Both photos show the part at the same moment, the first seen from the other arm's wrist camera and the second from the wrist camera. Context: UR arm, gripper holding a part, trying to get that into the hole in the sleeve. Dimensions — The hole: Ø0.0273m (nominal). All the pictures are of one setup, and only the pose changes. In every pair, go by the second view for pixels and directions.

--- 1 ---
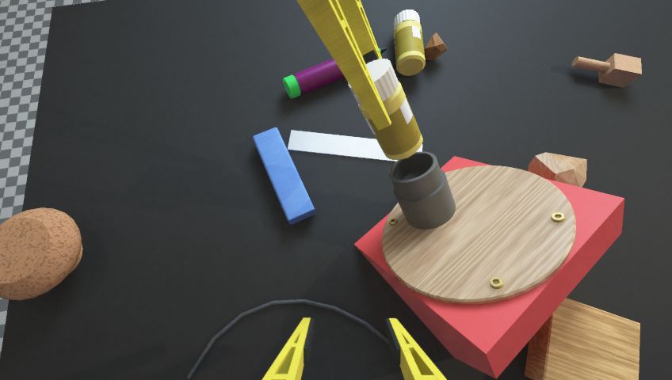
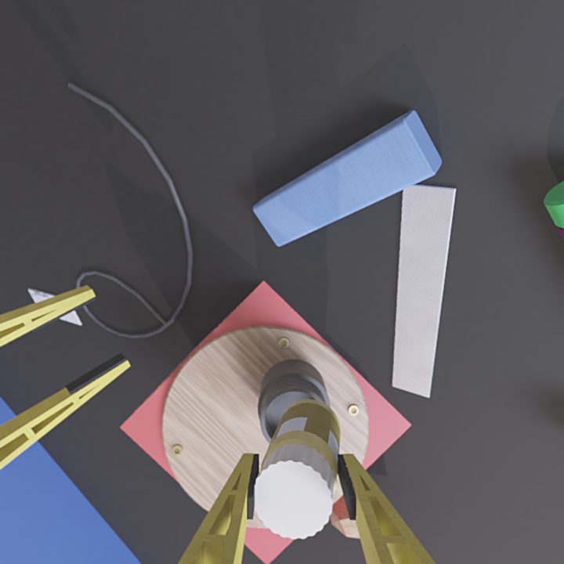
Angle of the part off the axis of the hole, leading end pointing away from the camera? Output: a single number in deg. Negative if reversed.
+1
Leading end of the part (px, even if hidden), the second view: (310, 427)
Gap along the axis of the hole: 0.0112 m

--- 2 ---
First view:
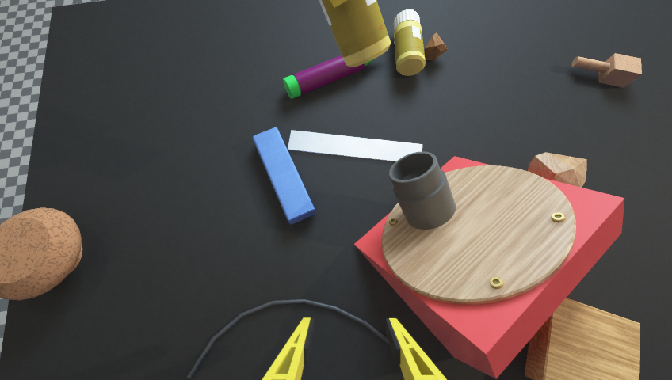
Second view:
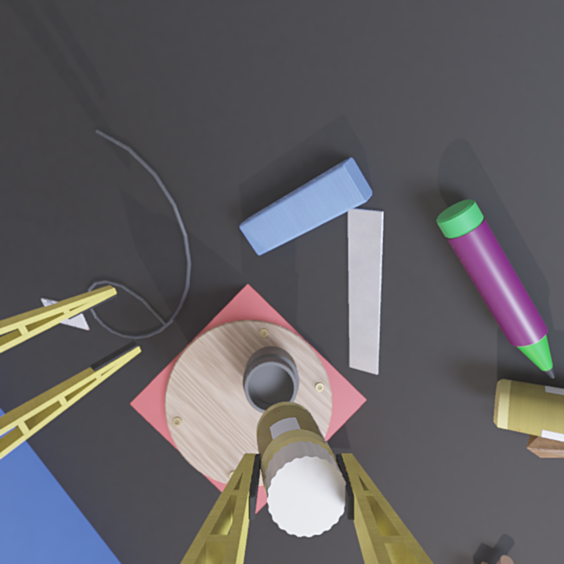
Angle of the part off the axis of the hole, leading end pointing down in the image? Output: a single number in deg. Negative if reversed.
0
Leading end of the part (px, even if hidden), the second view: (285, 430)
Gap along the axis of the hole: 0.0705 m

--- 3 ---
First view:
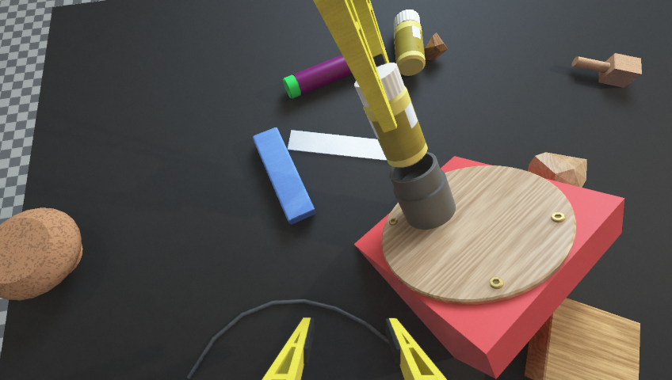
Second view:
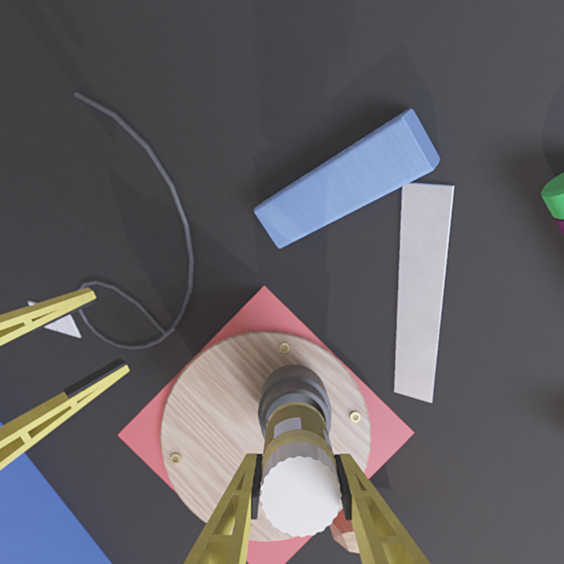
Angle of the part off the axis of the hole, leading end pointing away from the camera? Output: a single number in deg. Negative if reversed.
0
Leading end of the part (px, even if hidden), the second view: (296, 430)
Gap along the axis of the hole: 0.0078 m

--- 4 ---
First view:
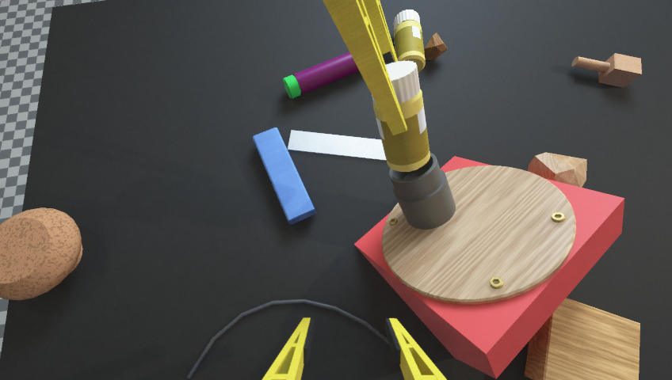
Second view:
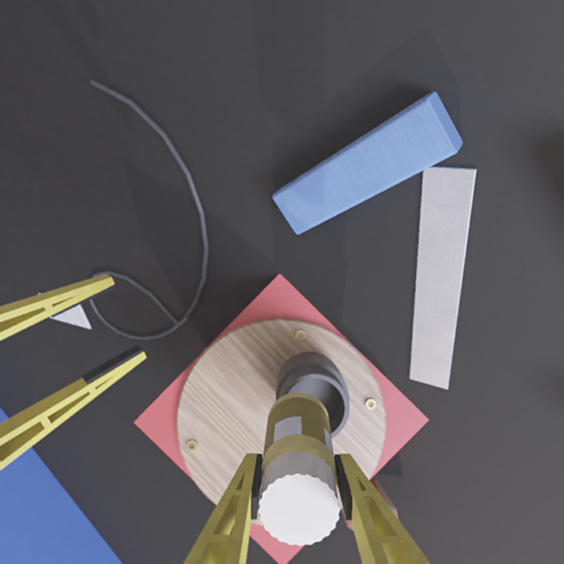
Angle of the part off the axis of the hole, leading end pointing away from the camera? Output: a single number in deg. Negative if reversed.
-9
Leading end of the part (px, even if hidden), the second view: (298, 418)
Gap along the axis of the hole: 0.0095 m

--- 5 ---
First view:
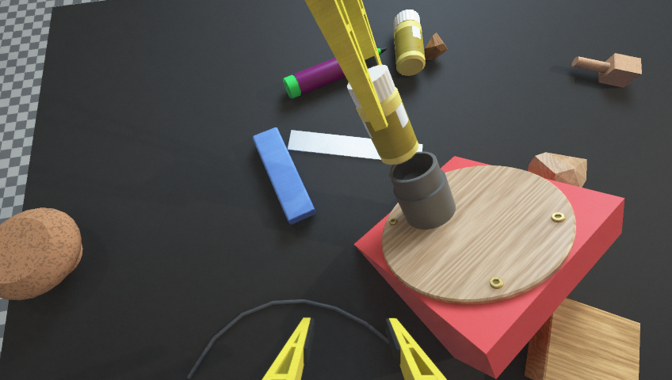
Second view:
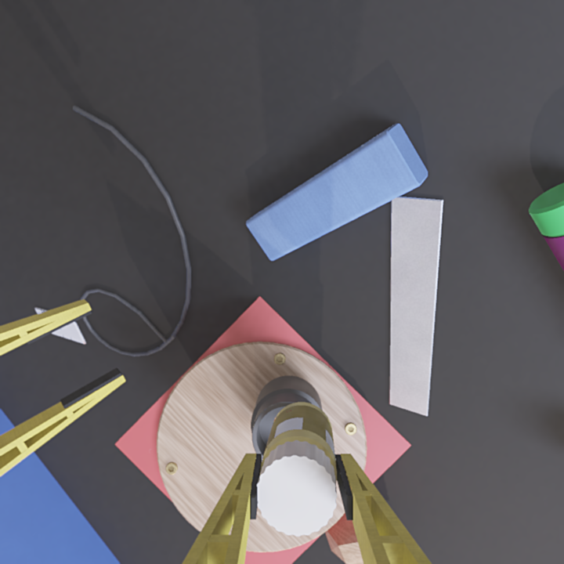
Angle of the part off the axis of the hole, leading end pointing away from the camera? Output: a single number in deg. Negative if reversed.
0
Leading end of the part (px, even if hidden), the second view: (302, 430)
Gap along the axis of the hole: 0.0072 m
